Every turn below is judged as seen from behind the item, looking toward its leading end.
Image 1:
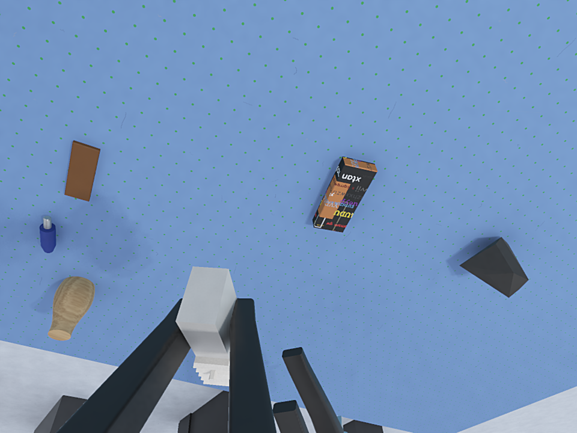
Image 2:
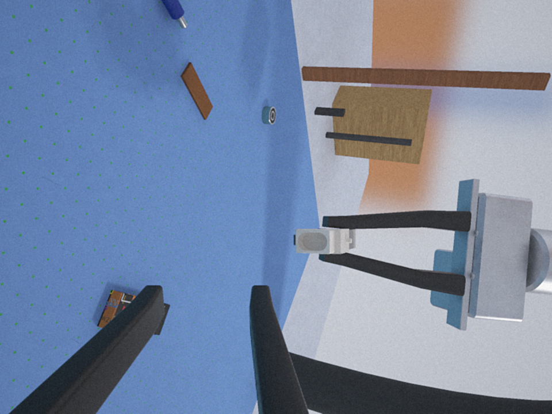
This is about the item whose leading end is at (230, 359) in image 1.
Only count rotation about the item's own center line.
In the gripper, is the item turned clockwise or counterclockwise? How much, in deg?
6° clockwise

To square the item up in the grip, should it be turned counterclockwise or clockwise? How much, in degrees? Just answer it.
6° counterclockwise

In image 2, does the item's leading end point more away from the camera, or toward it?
Toward

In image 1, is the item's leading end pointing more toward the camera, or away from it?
Away
